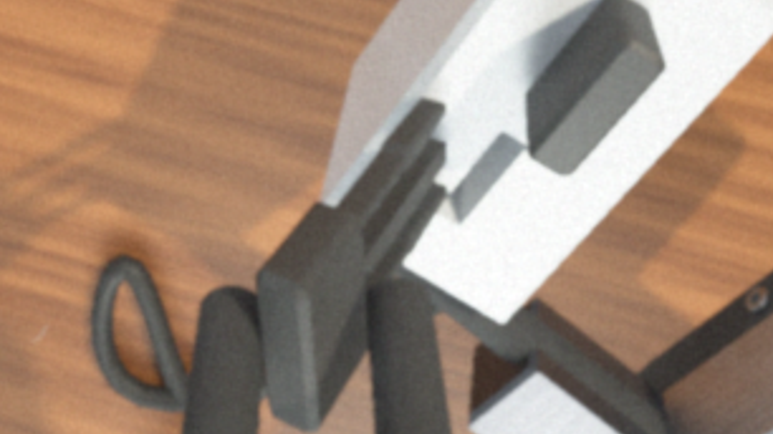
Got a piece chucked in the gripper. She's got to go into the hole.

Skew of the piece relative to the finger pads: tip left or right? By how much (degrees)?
right, 29.8 degrees
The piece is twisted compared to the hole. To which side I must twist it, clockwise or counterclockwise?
Clockwise
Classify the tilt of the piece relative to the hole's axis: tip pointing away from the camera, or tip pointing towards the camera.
towards
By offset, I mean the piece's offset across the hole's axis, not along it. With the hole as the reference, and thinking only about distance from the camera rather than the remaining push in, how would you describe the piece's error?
Closer to the camera than the target
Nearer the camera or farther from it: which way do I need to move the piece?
Farther from it.
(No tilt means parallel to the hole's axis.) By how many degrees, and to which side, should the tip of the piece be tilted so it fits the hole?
19.8° to the left
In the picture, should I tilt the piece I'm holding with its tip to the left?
Yes
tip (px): (435, 146)
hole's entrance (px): (480, 180)
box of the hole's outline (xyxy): [433, 129, 529, 228]
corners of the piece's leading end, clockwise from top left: (420, 96), (447, 102), (448, 195), (423, 187)
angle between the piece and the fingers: 29.8 degrees
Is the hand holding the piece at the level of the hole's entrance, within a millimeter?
yes
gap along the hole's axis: 1 mm
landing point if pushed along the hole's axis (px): (435, 142)
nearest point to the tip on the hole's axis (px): (479, 183)
